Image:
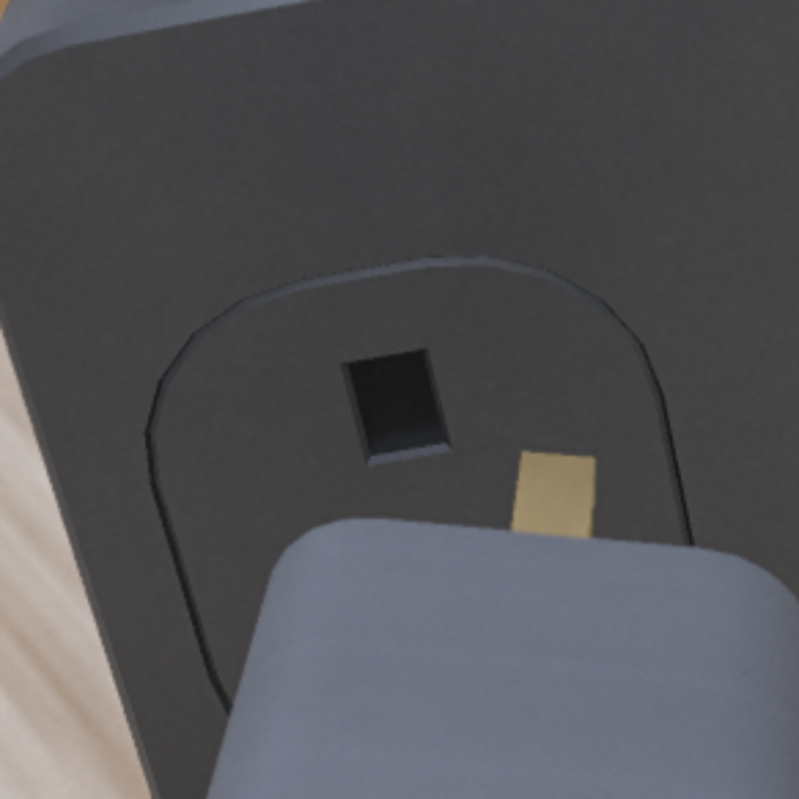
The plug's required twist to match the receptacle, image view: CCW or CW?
CCW
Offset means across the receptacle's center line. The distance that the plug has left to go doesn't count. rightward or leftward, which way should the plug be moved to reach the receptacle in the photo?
leftward
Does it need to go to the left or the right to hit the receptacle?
left
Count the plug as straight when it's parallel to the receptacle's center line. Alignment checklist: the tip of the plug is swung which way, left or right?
right
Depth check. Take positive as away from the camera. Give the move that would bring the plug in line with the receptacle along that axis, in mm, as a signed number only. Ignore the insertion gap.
+8.4
